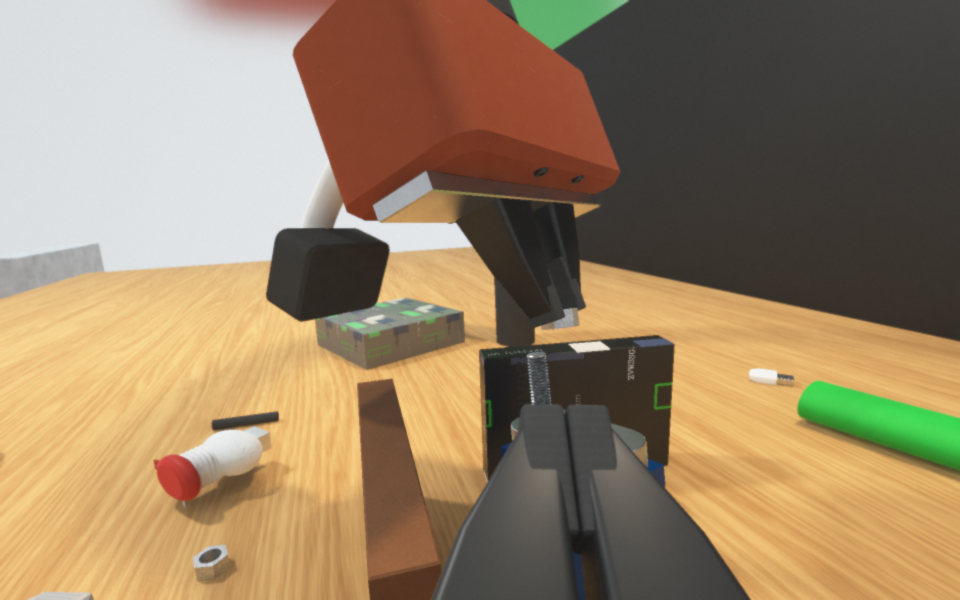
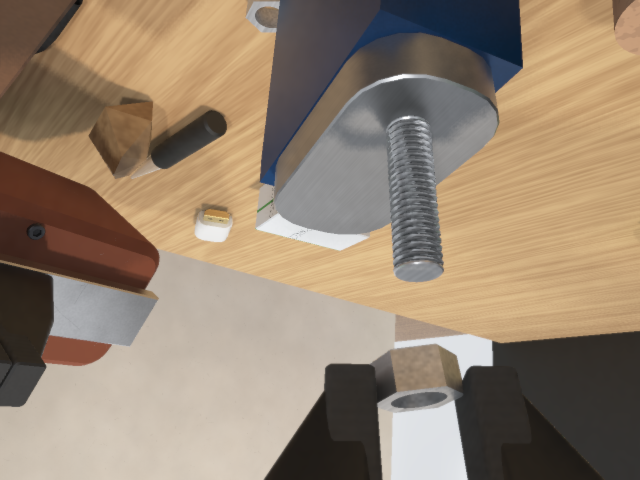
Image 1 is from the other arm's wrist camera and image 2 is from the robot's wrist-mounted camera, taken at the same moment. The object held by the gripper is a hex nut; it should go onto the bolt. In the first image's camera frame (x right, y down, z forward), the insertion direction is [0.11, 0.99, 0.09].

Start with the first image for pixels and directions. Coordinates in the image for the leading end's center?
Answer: (560,327)
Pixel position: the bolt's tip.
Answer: (536,354)
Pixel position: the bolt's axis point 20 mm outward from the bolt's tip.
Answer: (531,304)
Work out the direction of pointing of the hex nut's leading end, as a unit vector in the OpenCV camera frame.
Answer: [0.12, 0.99, -0.04]
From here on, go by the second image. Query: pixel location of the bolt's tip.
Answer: (418,273)
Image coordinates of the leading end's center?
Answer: (411,359)
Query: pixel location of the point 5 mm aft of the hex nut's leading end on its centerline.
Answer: (416,389)
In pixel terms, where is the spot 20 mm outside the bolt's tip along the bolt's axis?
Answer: (428,405)
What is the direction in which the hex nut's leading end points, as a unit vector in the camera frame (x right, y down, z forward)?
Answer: [-0.10, -0.85, 0.51]
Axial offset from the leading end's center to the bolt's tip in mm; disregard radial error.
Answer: 10.4 mm
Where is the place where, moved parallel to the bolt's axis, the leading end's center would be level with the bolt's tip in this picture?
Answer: (407,299)
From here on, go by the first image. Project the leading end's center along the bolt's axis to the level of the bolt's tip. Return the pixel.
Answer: (563,354)
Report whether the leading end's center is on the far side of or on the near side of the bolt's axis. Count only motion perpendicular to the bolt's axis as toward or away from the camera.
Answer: near side
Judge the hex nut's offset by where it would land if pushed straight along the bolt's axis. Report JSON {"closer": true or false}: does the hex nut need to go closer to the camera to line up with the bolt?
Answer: {"closer": false}
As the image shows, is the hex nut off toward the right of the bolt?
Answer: Yes
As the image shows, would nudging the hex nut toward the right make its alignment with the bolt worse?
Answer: Yes
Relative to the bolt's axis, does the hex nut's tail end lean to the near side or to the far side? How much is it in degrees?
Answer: 7° to the far side
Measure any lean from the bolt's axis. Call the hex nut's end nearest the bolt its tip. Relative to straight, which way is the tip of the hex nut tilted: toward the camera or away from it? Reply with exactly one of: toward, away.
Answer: toward
